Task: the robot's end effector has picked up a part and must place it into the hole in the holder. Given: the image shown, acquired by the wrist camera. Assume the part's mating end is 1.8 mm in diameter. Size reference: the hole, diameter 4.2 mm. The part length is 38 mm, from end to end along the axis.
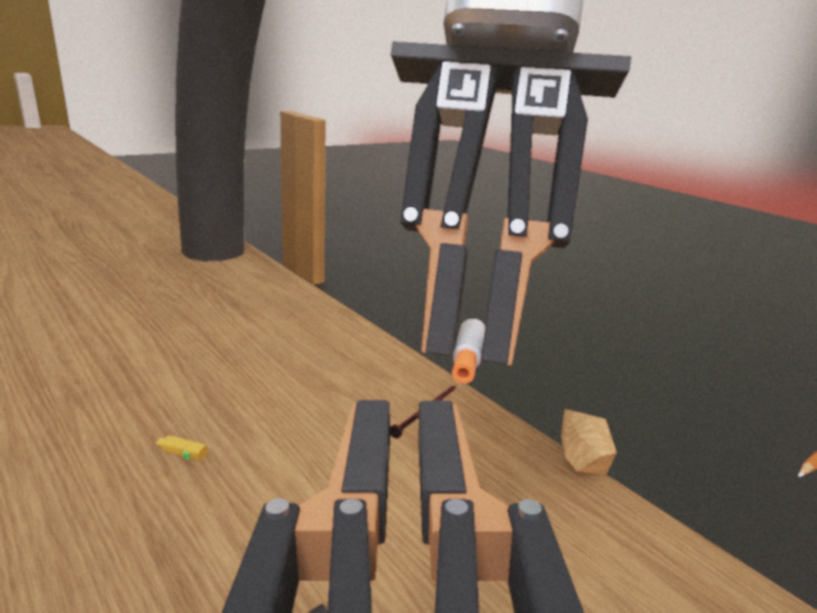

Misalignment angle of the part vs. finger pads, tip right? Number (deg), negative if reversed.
31

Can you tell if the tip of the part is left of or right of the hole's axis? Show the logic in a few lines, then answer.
Tip at [456, 385], hole at [463, 373]
Gap along the axis ≈ 10.1 mm
Pushed straight in, it lands at [459, 373]
Its miss has a component of 4.1 px left
Scale that way ≈ 2.89 px/mm
Offset = 4.1 / 2.89 = 1.4 mm
So: left

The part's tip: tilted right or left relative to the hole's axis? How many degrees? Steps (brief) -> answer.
Tip at [456, 385]
30 mm back along its center line: [409, 420]
If it were straight, that would be at [444, 431]
The difference has a component of 36.9 px left
At about 3.53 px/mm, that's 36.9 / 3.53 = 10.5 mm
Its tail end leans asin(10.5 / 30) = 20° that way, so its tip points right
So: right, 20°

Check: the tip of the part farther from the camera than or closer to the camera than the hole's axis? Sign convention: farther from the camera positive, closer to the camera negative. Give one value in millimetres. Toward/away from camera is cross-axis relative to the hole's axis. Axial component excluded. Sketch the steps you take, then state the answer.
Tip at [456, 385], hole at [463, 373]
Gap along the axis ≈ 10.1 mm
Pushed straight in, it lands at [459, 373]
Its miss has a component of 0.7 px farther from the camera
Scale that way ≈ 2.62 px/mm
Offset = 0.7 / 2.62 = 0.3 mm
So: 0.3
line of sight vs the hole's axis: 25°
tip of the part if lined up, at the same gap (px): [460, 386]
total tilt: 20°
